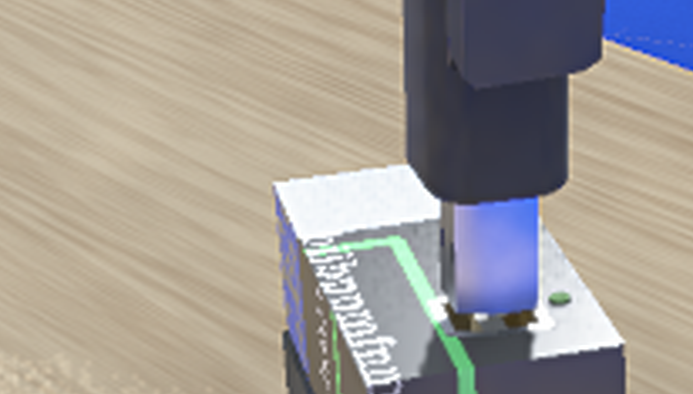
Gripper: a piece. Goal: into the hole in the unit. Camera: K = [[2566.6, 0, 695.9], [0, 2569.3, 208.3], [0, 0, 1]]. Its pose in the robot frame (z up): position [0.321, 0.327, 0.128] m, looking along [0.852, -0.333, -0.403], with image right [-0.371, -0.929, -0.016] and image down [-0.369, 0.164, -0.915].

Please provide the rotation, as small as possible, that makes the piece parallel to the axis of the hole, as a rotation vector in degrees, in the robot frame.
[-2, 0, 0]
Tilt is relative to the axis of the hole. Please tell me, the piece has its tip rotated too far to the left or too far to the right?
Too far to the left.
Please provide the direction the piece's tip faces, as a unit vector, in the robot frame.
[0.00, 0.04, -1.00]
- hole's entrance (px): (489, 311)
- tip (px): (487, 297)
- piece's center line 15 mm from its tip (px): (486, 142)
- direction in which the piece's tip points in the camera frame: [-0.02, 0.92, 0.39]
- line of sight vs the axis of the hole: 64°
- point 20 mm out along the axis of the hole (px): (477, 104)
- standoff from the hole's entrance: 1 mm
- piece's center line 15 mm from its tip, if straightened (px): (479, 143)
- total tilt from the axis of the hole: 2°
